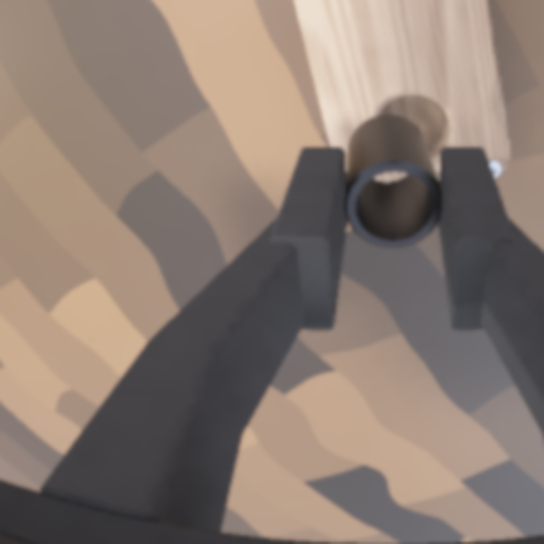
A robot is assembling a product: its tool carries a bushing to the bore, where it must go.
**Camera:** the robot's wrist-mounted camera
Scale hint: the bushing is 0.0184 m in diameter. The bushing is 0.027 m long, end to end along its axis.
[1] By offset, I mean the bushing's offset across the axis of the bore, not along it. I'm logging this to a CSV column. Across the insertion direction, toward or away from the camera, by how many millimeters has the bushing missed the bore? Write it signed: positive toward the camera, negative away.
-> 2.3
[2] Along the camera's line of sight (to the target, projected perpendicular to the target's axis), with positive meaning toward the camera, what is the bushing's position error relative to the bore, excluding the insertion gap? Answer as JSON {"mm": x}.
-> {"mm": 2.3}
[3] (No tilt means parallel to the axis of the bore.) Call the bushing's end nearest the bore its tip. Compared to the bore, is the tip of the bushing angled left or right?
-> Left.
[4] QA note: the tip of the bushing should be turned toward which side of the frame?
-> Right
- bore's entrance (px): [412, 132]
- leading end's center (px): [387, 152]
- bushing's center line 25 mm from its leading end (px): [393, 202]
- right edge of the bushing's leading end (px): [427, 150]
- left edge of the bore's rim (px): [373, 133]
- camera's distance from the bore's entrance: 14.8 cm
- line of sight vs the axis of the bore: 22.5°
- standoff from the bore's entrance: 17.0 mm
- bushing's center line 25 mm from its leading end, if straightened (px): [386, 207]
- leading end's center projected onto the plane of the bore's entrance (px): [388, 125]
